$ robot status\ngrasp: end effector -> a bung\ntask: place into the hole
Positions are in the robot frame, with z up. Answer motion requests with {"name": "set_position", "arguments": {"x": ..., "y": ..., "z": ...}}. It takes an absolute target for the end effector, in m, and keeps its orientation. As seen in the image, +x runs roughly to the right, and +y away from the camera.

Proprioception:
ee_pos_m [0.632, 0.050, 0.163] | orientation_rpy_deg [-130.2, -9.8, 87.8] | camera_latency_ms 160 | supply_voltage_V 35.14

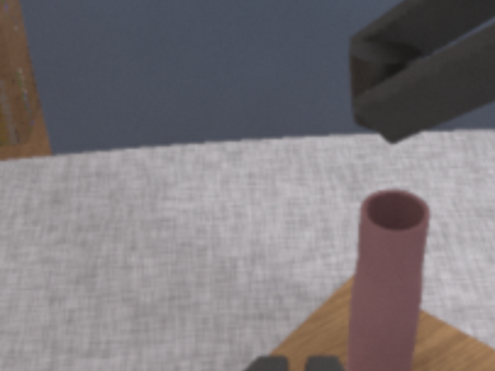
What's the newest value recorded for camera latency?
160 ms
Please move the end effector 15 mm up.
{"name": "set_position", "arguments": {"x": 0.632, "y": 0.050, "z": 0.178}}
